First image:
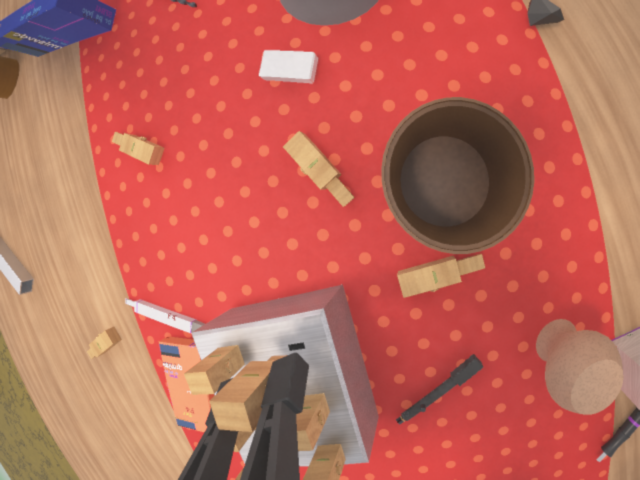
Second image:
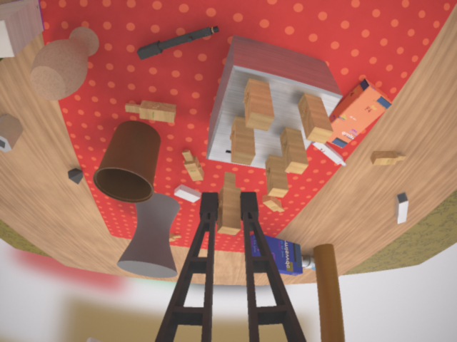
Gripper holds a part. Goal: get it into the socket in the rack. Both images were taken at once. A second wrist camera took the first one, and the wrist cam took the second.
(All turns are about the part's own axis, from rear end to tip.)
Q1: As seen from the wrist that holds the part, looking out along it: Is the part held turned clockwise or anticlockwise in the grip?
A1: clockwise

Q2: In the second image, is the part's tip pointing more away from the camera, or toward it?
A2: away
